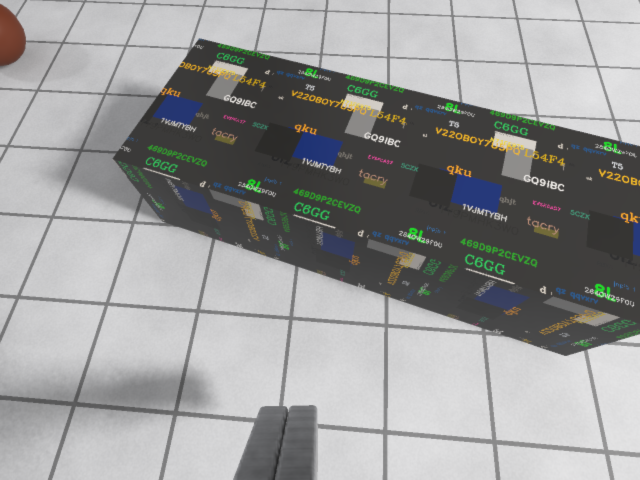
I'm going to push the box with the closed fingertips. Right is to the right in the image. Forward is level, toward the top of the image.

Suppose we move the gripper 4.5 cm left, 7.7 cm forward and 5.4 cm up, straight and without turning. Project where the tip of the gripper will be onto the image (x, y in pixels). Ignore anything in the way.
(84, 58)

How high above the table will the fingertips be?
8.6 cm

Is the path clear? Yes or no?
Yes

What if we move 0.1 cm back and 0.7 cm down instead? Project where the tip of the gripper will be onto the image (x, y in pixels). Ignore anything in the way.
(291, 429)

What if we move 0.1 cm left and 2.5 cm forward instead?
(289, 332)

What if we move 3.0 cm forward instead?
(292, 316)
